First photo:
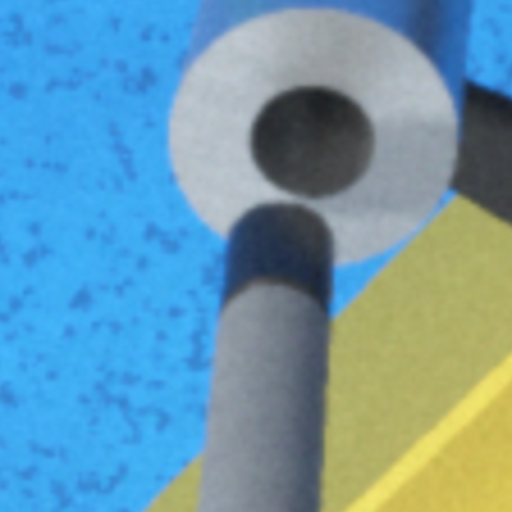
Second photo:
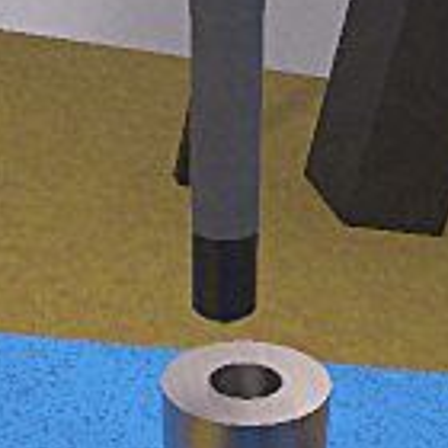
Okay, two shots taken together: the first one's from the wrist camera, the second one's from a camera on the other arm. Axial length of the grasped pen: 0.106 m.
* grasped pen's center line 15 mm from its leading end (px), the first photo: x=269, y=375
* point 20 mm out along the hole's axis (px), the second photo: x=249, y=216
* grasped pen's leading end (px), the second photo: x=224, y=312
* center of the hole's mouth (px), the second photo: x=245, y=380
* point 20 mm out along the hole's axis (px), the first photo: x=282, y=306

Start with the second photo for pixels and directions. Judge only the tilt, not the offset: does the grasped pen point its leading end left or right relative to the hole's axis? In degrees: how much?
right, 0.1°

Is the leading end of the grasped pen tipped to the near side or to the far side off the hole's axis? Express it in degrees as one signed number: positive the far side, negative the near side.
3.5
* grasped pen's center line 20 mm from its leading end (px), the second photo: x=225, y=141
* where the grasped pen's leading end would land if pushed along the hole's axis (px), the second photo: x=223, y=379
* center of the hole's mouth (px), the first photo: x=312, y=142
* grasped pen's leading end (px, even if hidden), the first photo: x=280, y=239
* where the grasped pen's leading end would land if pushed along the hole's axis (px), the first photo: x=293, y=171

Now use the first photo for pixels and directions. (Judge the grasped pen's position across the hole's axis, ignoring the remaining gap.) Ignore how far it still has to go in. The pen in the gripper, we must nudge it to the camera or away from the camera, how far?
To the camera, 2 mm.

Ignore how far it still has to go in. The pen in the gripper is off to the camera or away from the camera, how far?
Away from the camera, 2 mm.
